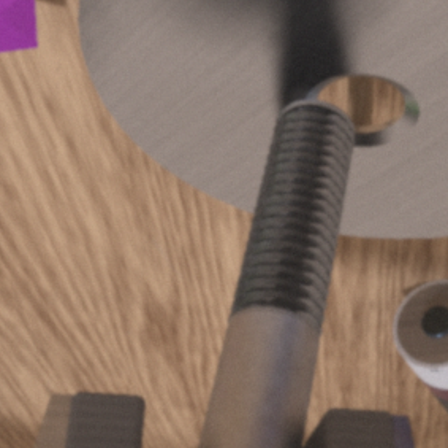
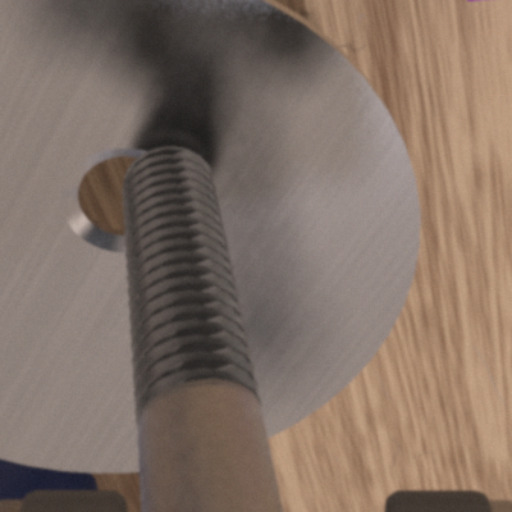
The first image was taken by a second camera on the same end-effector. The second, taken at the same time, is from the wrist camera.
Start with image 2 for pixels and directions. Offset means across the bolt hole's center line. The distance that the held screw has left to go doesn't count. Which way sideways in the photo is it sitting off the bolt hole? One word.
right
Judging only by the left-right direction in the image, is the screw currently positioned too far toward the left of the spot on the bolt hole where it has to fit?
No
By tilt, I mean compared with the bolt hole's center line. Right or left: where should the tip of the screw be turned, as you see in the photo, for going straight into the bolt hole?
right
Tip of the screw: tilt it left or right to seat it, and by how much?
Right by 7°
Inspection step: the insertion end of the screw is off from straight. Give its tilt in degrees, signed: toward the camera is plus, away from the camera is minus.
4°
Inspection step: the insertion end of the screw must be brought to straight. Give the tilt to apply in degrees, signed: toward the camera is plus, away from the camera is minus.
-4°
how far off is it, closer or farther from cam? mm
closer, 4.6 mm
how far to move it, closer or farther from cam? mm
farther, 4.6 mm
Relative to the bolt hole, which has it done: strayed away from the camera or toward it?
toward
